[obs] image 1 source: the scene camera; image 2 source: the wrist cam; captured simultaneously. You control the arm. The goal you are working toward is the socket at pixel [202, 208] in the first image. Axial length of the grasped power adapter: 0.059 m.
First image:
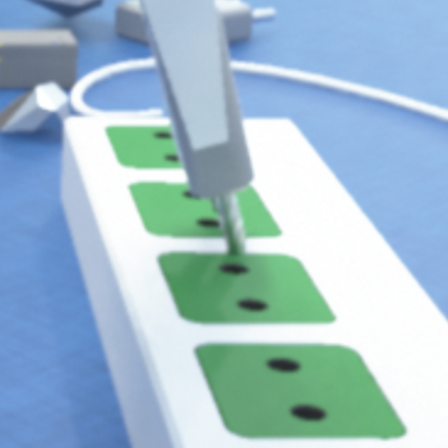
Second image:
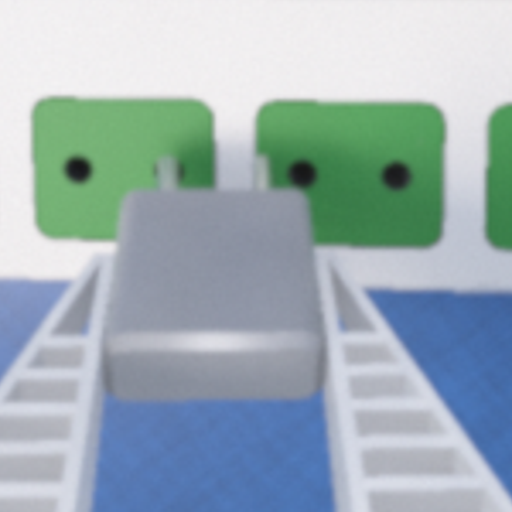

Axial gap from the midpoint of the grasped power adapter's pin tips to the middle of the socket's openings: 2.0 mm
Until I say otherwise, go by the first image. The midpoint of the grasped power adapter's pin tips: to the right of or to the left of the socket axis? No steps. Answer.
Right
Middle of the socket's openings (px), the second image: (123, 170)
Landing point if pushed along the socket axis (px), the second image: (216, 160)
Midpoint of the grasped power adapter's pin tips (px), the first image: (230, 230)
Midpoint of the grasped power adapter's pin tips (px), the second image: (215, 163)
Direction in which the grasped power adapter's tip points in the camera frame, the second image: [-0.05, -0.45, 0.89]
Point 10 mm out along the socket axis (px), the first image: (205, 167)
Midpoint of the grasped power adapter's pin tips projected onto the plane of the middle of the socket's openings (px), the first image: (229, 238)
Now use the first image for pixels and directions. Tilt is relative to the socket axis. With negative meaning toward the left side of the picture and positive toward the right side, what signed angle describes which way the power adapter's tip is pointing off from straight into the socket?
+16°
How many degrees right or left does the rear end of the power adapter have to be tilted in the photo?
16° right.
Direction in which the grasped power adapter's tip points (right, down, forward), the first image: [0.27, 0.84, 0.47]
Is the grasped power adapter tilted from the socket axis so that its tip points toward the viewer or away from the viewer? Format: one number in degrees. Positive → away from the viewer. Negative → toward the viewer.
+11
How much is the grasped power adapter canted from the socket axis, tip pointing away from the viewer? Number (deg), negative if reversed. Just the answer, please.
+11
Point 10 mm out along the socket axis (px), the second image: (112, 184)
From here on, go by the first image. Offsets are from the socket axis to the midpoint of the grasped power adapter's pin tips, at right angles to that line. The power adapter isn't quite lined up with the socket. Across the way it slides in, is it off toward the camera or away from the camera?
toward
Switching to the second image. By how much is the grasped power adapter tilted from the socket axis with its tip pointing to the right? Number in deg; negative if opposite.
-7
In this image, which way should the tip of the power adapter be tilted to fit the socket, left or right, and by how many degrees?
Right, 7 degrees
